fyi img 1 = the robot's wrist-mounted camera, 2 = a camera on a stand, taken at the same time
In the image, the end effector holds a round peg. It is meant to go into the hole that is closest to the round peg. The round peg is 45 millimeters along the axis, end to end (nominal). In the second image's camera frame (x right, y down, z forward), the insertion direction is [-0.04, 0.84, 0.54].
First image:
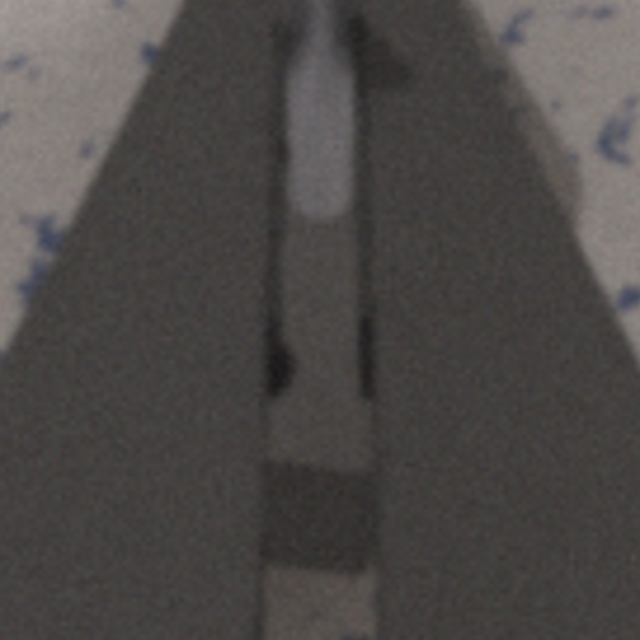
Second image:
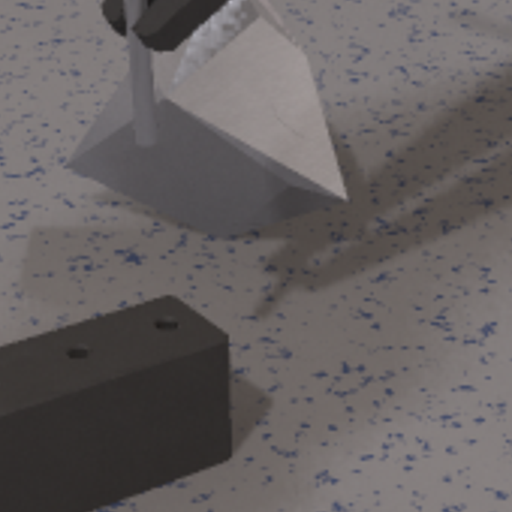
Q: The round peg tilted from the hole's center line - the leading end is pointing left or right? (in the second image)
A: Right

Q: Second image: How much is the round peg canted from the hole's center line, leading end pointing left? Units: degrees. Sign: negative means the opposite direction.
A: -2

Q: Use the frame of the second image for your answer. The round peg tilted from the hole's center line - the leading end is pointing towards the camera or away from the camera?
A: Away

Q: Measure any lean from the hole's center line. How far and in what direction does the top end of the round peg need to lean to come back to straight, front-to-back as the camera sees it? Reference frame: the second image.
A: 2° away from the camera

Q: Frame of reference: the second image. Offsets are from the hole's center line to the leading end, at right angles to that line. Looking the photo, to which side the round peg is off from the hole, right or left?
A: Left

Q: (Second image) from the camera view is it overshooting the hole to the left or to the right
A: to the left

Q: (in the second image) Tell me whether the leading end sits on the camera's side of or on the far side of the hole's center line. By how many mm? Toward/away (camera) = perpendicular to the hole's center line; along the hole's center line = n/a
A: Far side, 3.3 mm

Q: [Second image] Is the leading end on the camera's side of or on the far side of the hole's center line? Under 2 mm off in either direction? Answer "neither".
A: Far side

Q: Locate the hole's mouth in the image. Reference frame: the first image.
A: (264, 367)

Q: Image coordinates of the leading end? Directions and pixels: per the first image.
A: (320, 191)

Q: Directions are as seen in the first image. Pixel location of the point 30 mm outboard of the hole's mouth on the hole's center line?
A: (264, 248)

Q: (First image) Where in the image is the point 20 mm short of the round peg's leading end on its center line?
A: (320, 74)

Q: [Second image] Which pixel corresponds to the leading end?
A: (147, 141)

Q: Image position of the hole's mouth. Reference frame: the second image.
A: (167, 323)

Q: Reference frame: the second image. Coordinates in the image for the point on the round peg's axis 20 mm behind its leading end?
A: (140, 52)

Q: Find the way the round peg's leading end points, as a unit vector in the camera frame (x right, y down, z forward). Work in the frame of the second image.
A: [-0.02, 0.82, 0.58]

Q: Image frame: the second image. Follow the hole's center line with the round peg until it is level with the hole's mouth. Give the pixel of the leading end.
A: (155, 317)

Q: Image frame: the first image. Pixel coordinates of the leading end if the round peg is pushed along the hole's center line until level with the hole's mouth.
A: (312, 367)
